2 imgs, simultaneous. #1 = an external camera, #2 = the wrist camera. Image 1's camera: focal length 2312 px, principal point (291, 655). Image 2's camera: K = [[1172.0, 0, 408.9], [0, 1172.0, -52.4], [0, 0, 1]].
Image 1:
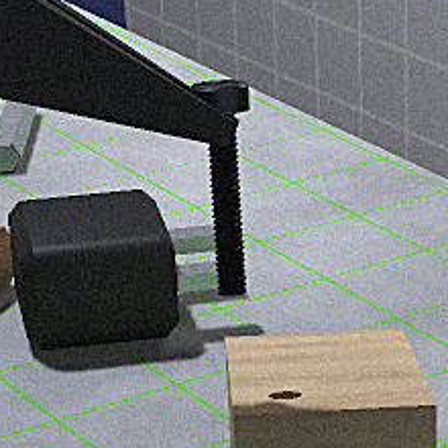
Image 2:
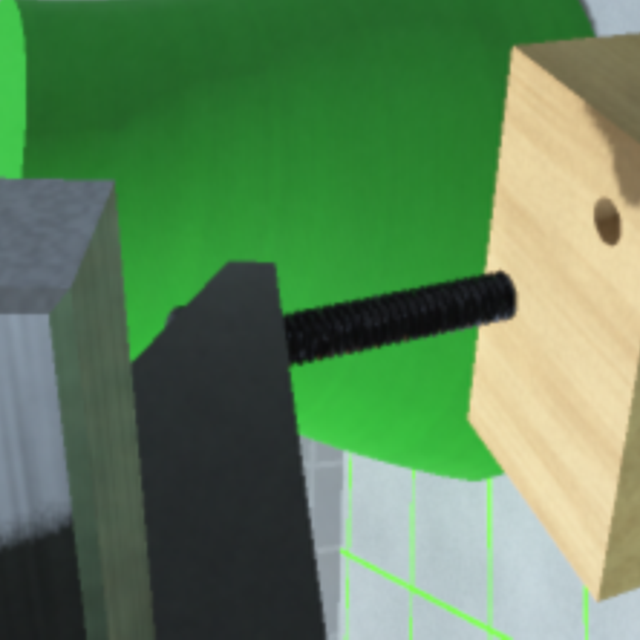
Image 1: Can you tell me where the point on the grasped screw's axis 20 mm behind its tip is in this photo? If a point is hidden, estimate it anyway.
(224, 170)

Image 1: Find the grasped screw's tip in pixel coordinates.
(232, 293)

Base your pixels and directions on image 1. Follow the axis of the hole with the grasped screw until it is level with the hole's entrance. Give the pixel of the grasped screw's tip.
(237, 396)

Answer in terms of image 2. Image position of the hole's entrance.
(607, 221)

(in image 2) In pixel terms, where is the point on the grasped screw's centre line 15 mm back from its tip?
(370, 323)

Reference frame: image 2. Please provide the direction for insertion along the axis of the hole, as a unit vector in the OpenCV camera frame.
[0.90, -0.06, 0.42]

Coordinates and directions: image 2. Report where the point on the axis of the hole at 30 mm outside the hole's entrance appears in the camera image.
(361, 267)

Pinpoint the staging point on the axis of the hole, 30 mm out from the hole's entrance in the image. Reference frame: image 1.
(277, 214)

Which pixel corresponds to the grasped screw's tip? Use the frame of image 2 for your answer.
(506, 294)

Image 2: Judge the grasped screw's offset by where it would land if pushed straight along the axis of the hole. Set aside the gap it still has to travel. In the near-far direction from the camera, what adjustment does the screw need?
Move it farther from the camera.

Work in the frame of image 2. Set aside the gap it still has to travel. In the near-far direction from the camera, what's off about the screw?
It's too near the camera.

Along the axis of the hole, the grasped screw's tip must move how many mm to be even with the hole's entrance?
17.4 mm

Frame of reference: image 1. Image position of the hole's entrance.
(285, 395)

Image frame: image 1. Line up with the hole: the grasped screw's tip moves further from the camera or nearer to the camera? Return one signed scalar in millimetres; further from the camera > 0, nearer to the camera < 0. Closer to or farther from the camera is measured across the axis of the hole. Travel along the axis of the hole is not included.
-0.5
